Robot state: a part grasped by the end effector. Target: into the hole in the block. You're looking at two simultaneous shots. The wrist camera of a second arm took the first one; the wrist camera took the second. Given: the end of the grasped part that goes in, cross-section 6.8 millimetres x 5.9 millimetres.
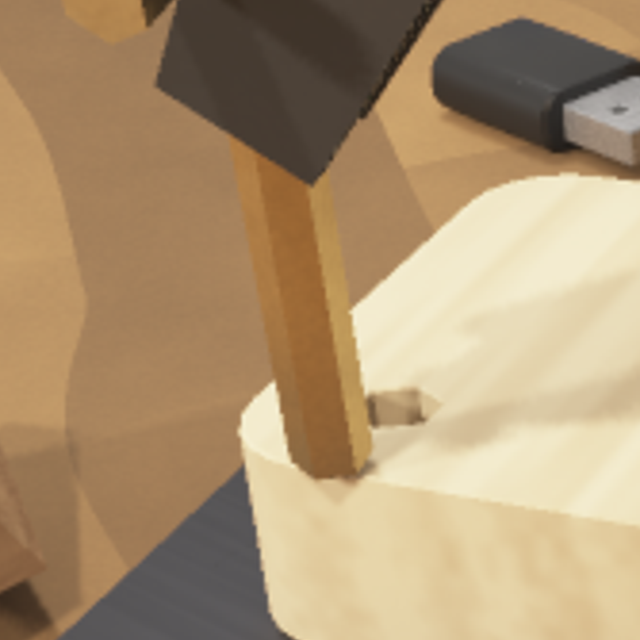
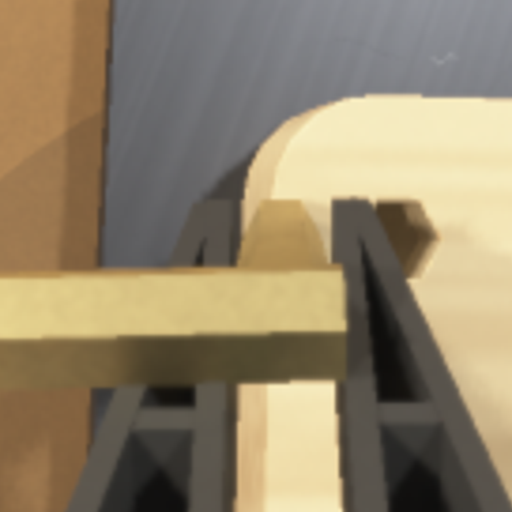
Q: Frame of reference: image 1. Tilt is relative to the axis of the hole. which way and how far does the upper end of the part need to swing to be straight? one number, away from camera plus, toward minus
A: +10.0°

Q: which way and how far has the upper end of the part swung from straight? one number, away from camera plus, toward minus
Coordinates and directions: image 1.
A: -10.0°

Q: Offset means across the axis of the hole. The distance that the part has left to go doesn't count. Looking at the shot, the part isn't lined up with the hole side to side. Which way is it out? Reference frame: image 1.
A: Left

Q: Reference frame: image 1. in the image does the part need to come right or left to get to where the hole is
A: right

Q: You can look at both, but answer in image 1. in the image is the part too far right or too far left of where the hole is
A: too far left

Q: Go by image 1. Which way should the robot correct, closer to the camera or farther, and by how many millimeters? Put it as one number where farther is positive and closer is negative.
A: +8.9 mm
